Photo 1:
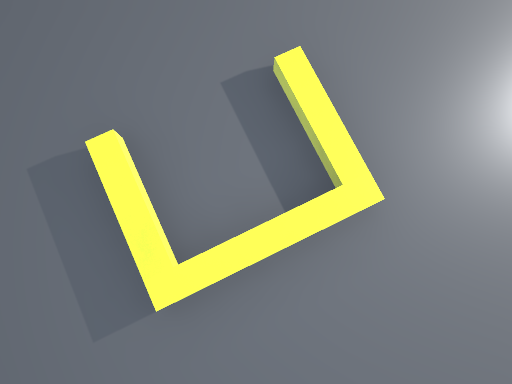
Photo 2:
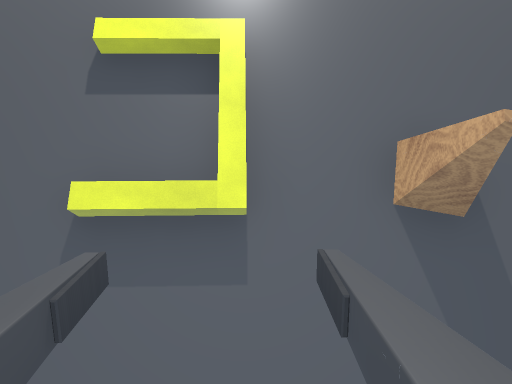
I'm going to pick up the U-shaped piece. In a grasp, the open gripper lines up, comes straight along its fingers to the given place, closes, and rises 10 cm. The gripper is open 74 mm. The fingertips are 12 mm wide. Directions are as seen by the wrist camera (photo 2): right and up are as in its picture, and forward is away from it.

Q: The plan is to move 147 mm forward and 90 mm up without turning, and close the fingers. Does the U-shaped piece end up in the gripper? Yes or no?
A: Yes
